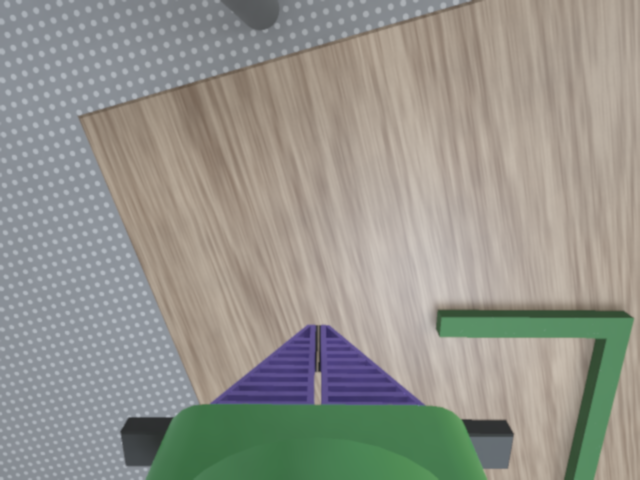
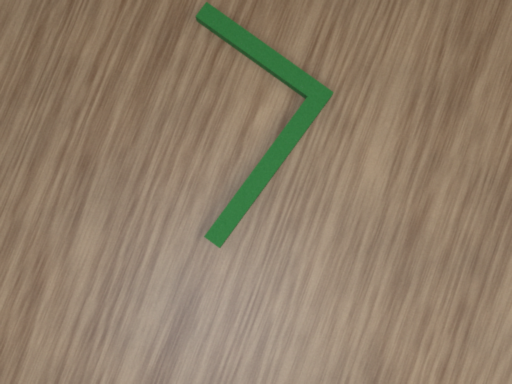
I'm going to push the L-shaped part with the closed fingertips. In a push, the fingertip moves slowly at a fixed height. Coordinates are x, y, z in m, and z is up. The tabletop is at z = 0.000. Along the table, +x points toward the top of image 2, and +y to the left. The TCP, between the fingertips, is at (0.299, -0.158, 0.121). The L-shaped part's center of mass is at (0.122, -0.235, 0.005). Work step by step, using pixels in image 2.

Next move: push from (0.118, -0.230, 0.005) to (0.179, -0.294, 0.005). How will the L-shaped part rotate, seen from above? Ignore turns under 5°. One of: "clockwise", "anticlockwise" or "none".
Center of mass: (264, 116)
Path: (258, 120) to (340, 44)
The line of the push goes through the center of mass.
That leaves almost no lever to turn it.
Answer: none
